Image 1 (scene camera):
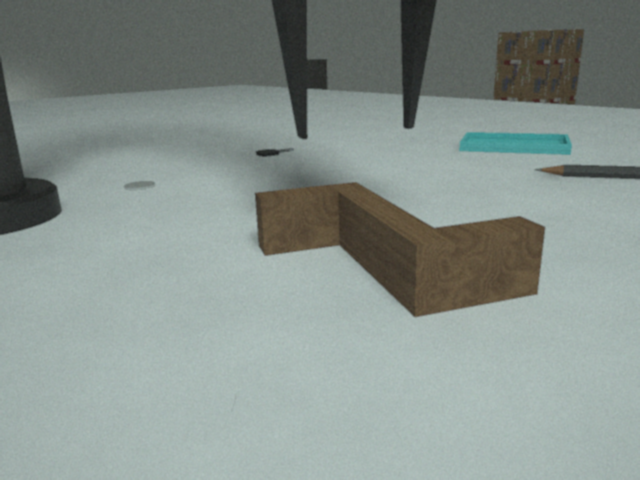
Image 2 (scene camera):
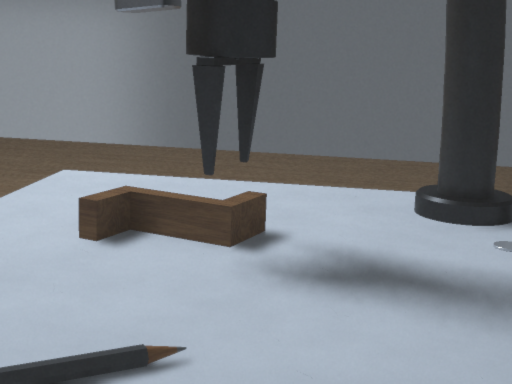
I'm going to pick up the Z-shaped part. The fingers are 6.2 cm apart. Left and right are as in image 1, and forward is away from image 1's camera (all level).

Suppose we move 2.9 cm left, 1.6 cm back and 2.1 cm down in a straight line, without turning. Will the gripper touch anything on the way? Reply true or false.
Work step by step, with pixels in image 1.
Path of the gripper's tip: [357, 133] to [305, 179]
Height above the table: 6.0 cm to 3.8 cm
Nothing is in the way.
Answer: false
